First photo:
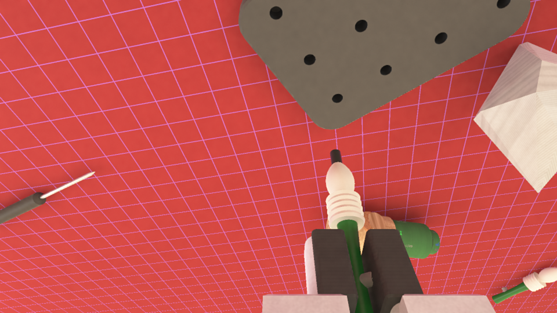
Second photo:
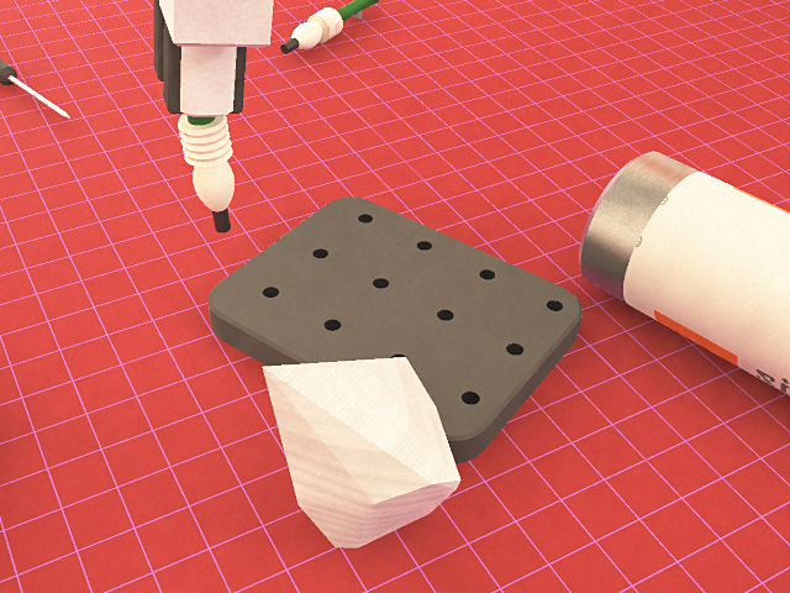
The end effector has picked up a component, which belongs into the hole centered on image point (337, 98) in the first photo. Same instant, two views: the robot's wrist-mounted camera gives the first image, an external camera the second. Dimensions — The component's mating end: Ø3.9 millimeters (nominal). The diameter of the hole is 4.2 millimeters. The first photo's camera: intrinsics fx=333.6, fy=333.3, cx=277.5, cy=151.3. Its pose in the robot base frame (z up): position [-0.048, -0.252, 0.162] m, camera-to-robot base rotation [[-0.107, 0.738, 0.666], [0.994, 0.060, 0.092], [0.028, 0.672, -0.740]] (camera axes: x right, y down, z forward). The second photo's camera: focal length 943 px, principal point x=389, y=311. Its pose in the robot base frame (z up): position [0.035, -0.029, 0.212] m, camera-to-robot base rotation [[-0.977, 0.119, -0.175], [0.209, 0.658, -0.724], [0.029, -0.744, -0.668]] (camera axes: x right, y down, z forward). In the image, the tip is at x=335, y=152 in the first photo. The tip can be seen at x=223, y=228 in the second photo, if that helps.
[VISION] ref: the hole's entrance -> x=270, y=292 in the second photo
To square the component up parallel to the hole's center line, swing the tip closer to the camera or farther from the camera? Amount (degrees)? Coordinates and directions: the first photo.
Farther, 3 deg

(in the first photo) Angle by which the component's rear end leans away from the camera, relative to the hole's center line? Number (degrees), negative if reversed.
3

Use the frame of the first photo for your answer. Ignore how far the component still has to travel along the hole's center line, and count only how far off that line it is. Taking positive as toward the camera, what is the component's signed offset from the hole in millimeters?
-8.8 mm

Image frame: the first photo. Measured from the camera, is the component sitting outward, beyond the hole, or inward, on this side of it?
Outward

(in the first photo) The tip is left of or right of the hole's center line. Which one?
Left

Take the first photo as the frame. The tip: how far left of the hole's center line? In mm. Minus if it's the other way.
5.9
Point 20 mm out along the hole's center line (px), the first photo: x=346, y=129
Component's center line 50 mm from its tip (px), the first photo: x=357, y=287
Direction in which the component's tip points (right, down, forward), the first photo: [0.00, -0.72, 0.70]
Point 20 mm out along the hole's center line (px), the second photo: x=266, y=231
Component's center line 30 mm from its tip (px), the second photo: x=202, y=121
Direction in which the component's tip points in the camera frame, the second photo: [0.04, 0.75, 0.66]
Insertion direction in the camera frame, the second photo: [-0.03, 0.74, 0.67]
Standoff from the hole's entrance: 20.7 mm
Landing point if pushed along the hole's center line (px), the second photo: x=230, y=292
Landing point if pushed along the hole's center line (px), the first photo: x=327, y=119

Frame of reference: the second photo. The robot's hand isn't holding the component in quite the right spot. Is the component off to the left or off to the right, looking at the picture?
It's off to the left.

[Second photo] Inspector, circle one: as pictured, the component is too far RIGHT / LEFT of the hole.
Left
